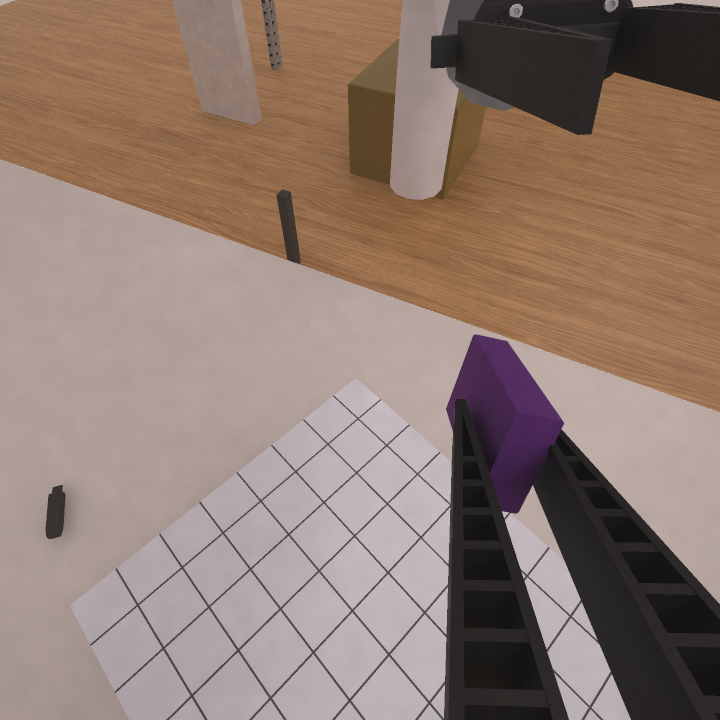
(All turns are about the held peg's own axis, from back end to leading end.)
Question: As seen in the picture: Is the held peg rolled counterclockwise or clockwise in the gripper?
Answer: clockwise
